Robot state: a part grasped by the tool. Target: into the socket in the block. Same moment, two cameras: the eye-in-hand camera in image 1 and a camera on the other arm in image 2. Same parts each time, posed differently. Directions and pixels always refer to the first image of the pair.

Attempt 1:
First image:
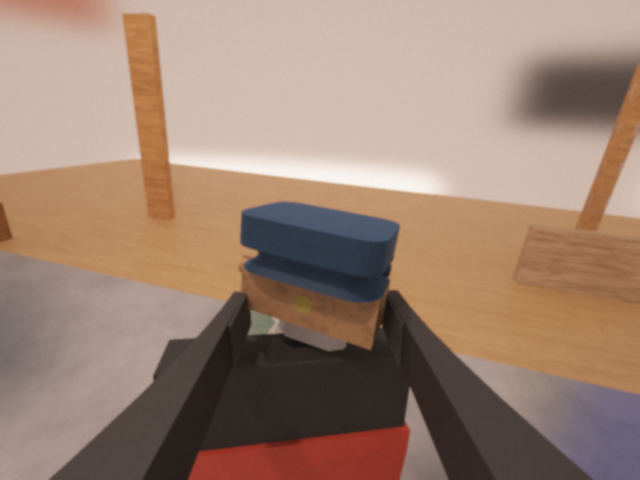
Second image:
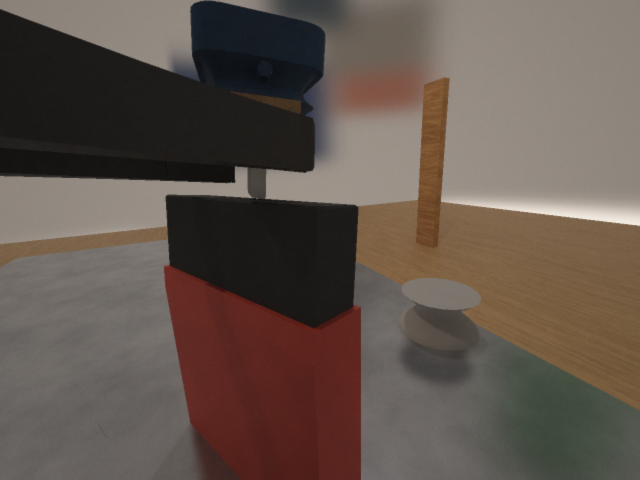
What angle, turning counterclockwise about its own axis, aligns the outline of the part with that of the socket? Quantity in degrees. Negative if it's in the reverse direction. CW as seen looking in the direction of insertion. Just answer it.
+33
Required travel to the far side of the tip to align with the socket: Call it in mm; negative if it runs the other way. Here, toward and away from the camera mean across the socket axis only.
+3.1
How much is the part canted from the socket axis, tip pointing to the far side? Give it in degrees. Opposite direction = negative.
+1
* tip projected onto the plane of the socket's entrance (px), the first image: x=308, y=344

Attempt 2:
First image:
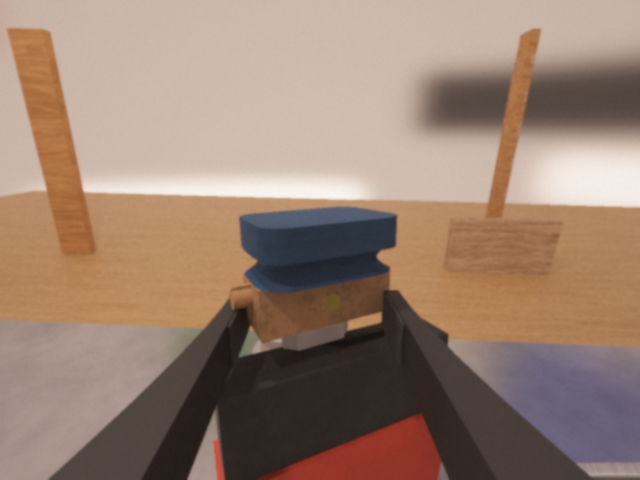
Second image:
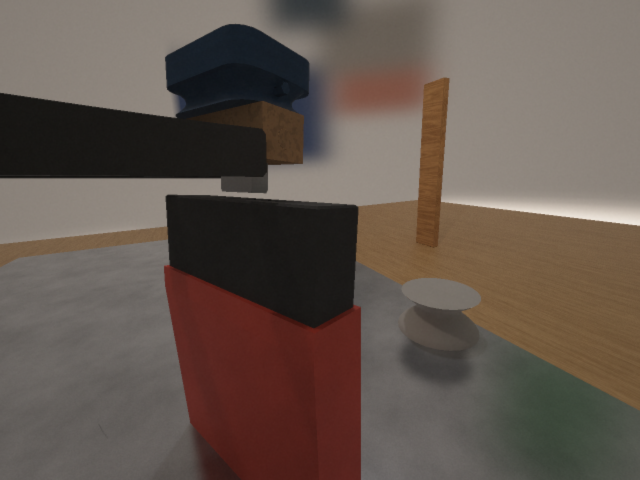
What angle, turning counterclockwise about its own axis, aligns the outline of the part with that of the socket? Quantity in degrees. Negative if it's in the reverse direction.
-3
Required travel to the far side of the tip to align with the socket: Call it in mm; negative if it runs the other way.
+8.9
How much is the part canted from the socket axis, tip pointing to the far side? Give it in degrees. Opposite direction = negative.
0
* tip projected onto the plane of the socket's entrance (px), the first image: x=319, y=347

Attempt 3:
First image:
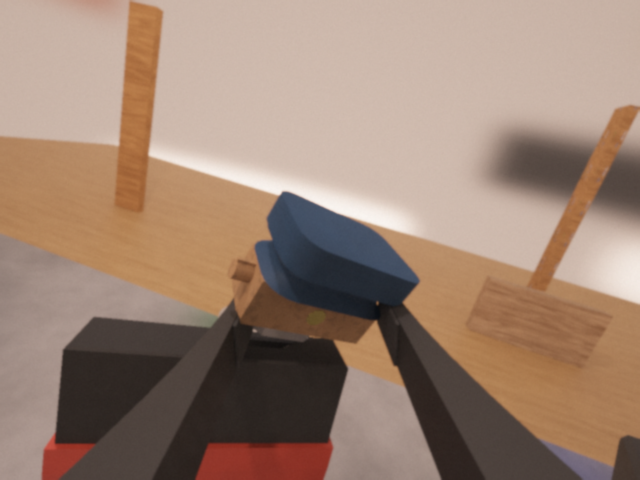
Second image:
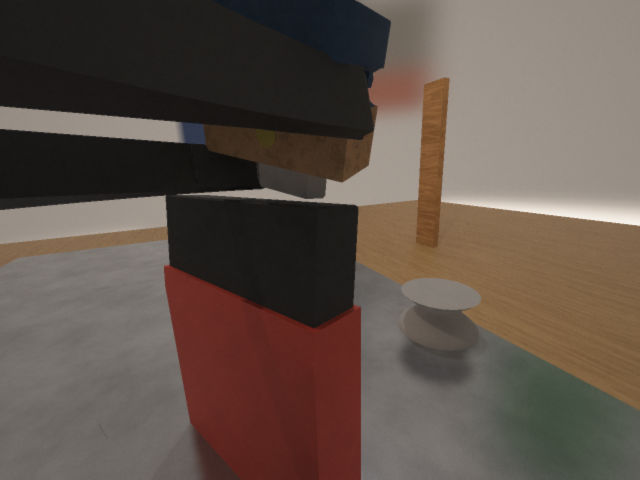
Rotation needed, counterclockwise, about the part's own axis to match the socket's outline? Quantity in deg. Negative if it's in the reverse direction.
-12
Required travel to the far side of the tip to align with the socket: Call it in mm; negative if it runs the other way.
-2.5
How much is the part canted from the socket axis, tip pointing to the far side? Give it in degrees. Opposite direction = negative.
+12
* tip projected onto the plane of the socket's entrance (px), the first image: x=279, y=343

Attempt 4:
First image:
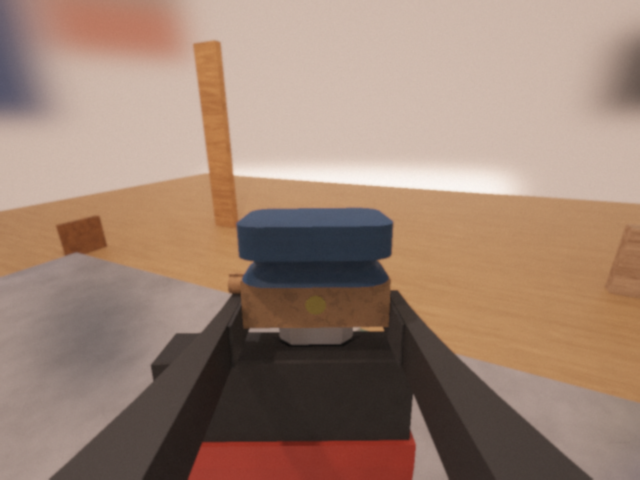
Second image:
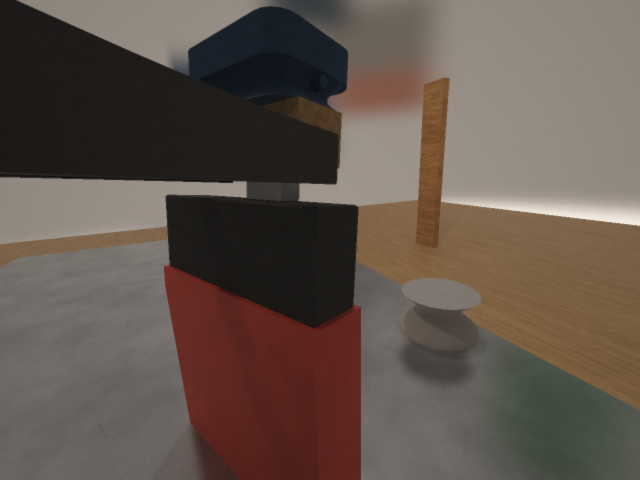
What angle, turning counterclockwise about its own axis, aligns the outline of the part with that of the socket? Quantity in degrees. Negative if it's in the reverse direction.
0
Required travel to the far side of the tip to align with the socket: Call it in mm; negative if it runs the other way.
0.0
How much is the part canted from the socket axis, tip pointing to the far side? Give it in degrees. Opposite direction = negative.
0
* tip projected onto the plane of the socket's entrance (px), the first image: x=316, y=341

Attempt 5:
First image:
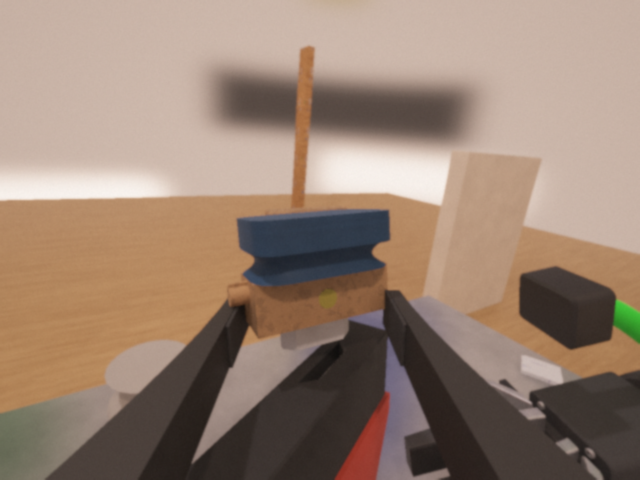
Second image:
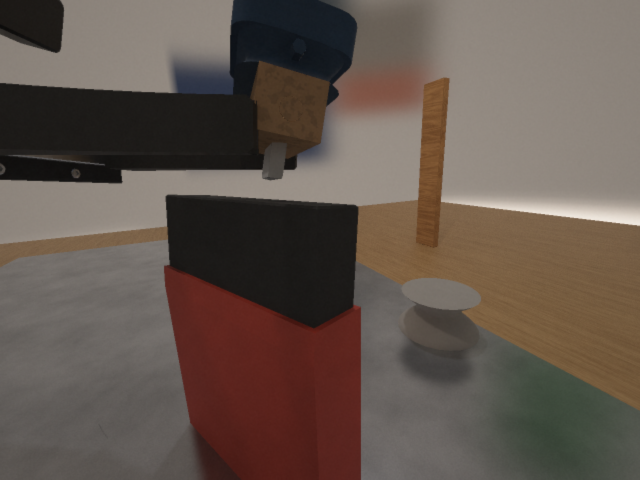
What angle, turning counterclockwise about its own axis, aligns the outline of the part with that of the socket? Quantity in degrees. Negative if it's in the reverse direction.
+33
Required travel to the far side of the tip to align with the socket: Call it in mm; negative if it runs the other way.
-0.2
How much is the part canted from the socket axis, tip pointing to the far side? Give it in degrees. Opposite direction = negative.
-7
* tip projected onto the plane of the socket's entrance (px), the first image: x=319, y=360
